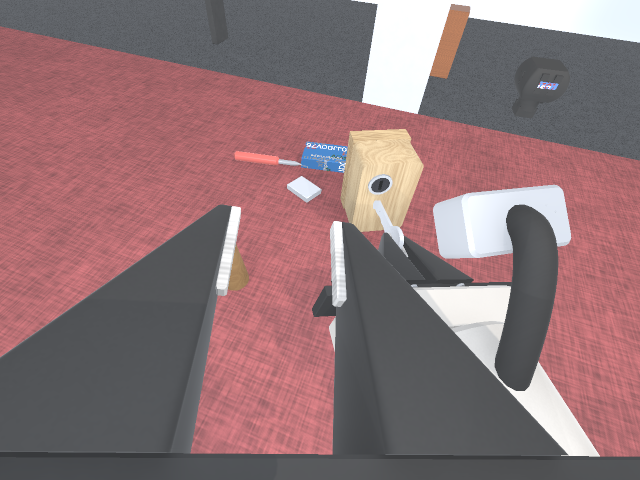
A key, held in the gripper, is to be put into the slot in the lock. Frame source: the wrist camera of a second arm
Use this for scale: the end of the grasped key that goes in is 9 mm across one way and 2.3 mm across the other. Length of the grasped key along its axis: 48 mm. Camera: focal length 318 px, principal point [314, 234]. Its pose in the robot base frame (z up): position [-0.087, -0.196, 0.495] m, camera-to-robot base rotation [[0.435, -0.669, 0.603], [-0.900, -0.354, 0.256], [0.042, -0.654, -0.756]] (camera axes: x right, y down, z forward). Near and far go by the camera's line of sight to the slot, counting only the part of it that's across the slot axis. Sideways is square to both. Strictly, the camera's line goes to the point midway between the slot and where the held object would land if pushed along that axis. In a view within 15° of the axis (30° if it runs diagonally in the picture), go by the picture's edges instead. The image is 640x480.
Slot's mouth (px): [380, 185]
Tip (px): [375, 202]
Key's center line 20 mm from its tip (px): [384, 220]
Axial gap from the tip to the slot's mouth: 10.3 mm
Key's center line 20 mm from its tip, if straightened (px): [382, 220]
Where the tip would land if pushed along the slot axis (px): [371, 193]
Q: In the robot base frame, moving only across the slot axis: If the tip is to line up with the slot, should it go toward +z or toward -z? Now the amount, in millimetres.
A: 7.8 mm +z
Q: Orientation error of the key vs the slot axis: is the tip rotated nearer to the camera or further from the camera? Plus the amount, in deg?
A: 2° nearer
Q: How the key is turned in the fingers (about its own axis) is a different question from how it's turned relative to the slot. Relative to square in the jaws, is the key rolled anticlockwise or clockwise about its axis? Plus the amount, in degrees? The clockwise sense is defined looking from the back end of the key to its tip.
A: Hard to tell from this view: somewhere between 12° clockwise and 18° anticlockwise. I'd look again from closer, or from another side.
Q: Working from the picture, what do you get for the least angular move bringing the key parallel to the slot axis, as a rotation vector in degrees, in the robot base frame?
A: [0, 0, -4]
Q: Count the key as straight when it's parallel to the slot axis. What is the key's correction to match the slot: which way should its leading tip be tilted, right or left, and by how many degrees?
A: Right, 3 degrees
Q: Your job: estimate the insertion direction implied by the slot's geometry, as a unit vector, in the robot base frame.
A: [0.83, 0.56, 0.00]
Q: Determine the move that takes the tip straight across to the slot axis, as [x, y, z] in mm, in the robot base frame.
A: [3.1, -4.7, 7.8]
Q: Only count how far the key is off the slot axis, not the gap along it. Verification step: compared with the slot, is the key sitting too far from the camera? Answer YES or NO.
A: YES
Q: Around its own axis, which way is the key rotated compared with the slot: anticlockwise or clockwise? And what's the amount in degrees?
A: Can't tell exactly from this view: probably between 25° clockwise and 4° anticlockwise. A closer look or another angle would help.
